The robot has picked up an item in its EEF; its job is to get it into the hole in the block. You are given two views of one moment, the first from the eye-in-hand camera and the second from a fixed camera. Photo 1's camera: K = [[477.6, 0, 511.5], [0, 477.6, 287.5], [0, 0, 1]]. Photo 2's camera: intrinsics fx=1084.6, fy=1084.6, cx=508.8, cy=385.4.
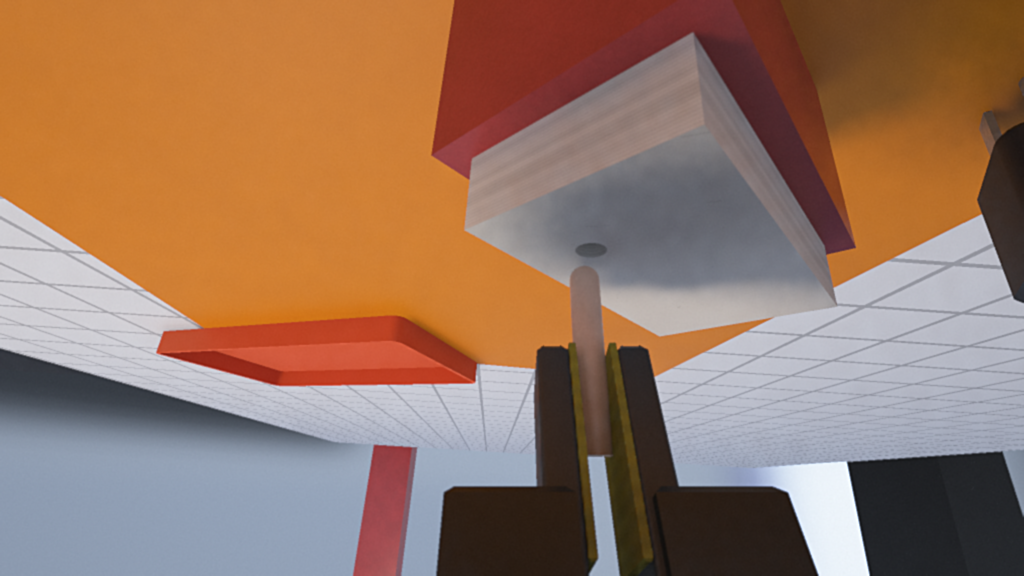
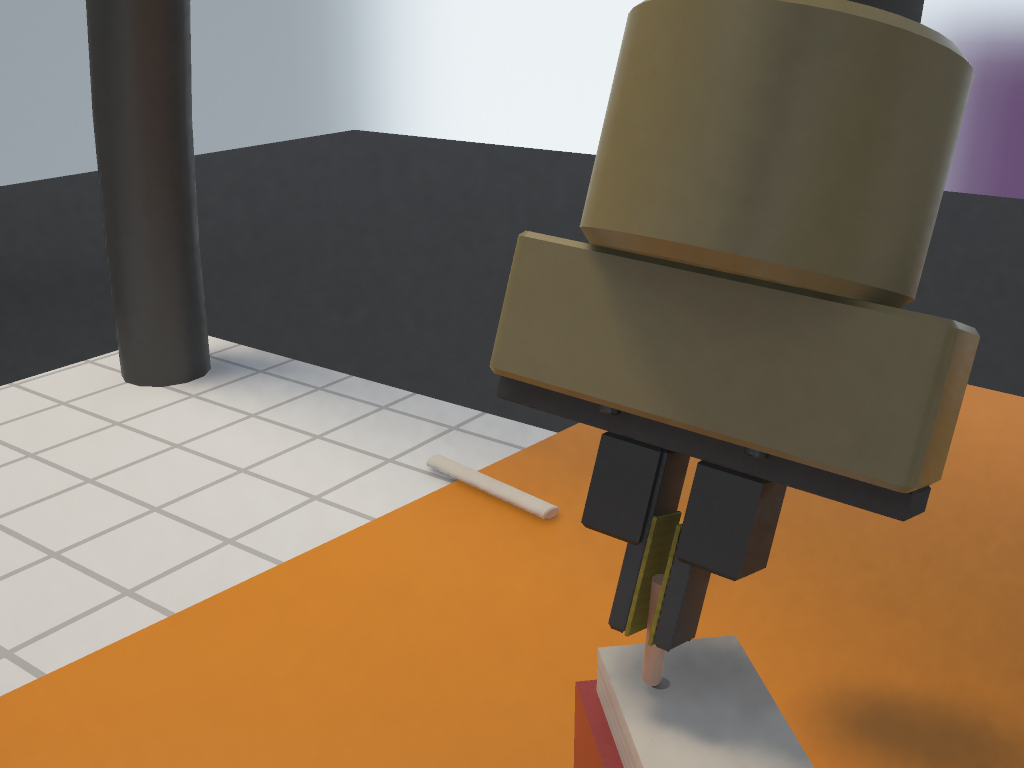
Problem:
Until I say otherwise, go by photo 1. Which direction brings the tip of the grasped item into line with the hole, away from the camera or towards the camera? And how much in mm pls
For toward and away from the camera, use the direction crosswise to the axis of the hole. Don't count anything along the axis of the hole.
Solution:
3.0 mm towards

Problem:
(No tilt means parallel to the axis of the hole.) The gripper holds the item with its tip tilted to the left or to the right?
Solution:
The tip is tilted to the left.

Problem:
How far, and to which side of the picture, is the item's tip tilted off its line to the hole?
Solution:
3° to the left
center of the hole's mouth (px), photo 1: (591,250)
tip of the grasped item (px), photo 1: (583,267)
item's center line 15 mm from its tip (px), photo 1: (589,359)
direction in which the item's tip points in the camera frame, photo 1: [0.00, -0.92, 0.38]
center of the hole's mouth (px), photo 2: (659,683)
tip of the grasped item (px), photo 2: (651,683)
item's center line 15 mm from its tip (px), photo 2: (657,629)
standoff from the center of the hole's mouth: 1.4 mm
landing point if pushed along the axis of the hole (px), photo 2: (650,688)
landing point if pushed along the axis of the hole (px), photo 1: (583,259)
